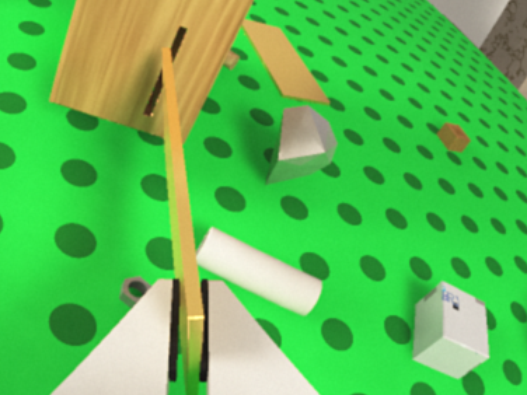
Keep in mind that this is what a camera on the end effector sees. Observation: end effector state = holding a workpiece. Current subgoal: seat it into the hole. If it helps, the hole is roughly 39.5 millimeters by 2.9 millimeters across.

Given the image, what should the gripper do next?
Swing the workpiece's tail end 5.7° left and 3.0° to the far side, pivoting on its tip. Turn it 20.4° clockwise, as seen from its tail end. Shift the workpiece 1.9 mm left and 2.8 mm to the near side. Then guide it straight in.
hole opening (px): [164, 74]
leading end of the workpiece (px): [167, 99]
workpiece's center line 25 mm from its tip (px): [171, 144]
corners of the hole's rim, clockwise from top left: [179, 26], [187, 29], [150, 116], [143, 114]
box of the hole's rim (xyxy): [143, 26, 187, 116]
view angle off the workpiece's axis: 32.5°
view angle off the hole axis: 32.1°
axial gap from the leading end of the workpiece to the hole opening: 11.2 mm
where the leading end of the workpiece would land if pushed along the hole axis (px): [168, 81]
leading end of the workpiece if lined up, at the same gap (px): [162, 91]
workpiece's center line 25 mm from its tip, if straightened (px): [162, 147]
